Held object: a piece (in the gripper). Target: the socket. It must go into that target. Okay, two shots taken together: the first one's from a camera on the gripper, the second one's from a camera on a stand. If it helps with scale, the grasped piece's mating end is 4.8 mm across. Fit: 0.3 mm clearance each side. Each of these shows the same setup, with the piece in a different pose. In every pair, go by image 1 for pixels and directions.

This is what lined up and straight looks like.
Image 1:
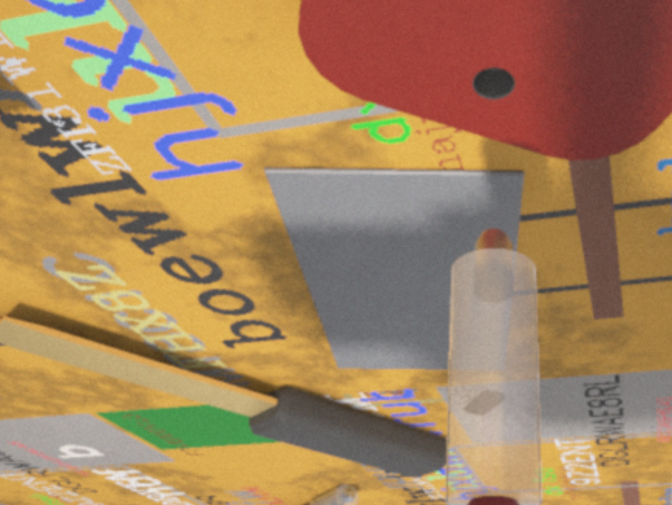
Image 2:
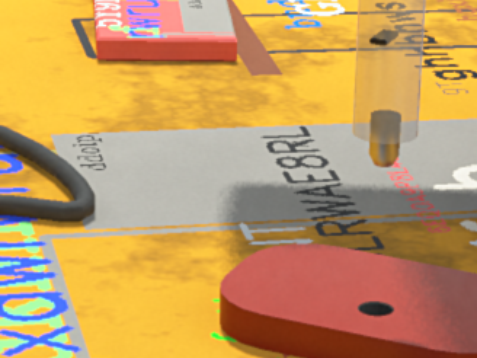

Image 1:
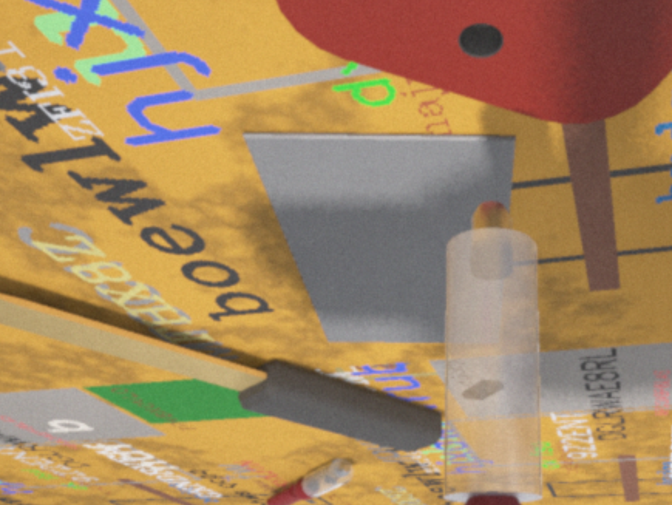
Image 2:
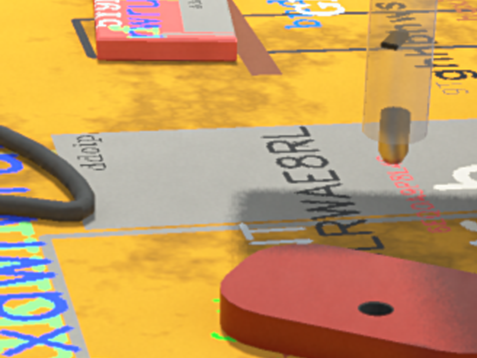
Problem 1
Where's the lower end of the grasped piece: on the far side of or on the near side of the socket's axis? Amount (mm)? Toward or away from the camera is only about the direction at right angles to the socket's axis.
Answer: Near side, 0.1 mm
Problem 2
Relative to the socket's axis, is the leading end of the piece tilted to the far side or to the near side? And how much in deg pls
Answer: Near side, 6°
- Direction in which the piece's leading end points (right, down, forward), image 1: [0.00, -0.96, 0.29]
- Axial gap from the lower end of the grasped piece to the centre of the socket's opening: 25.9 mm

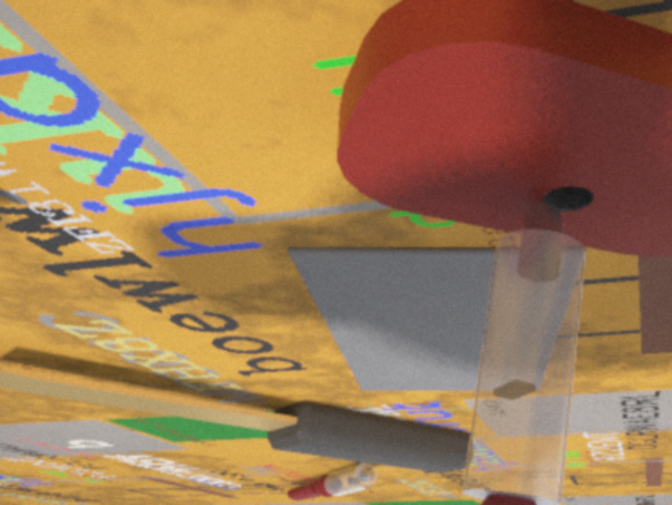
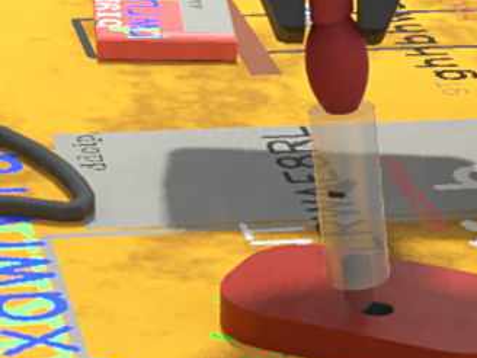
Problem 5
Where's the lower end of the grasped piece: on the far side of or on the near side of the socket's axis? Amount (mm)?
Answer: Far side, 0.6 mm
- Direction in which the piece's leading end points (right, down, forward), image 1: [0.13, -0.95, 0.28]
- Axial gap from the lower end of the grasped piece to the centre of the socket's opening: 0.8 mm

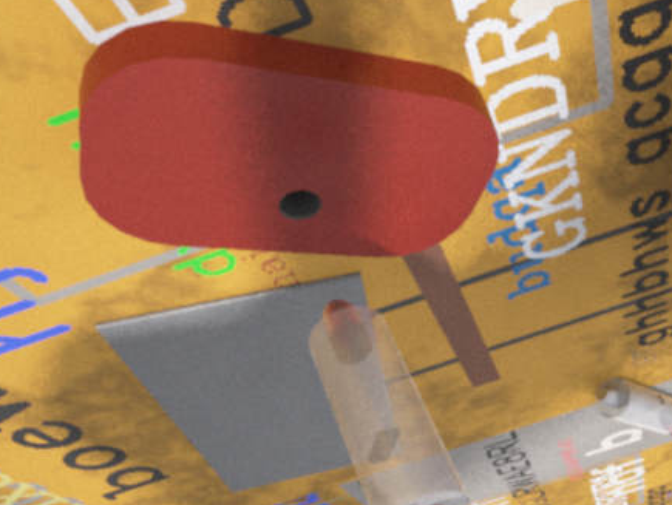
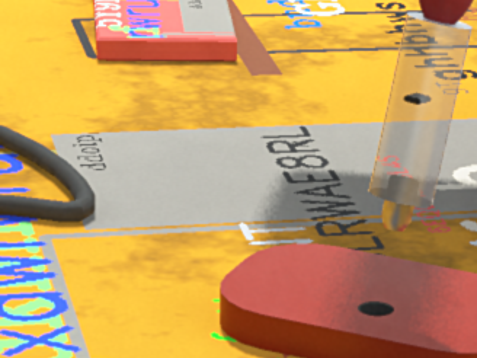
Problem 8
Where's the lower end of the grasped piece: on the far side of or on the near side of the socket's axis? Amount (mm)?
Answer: Far side, 3.4 mm
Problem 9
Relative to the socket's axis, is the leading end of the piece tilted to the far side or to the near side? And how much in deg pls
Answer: Far side, 10°
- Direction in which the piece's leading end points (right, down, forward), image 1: [-0.39, -0.72, 0.57]
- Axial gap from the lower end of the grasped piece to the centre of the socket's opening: 15.6 mm
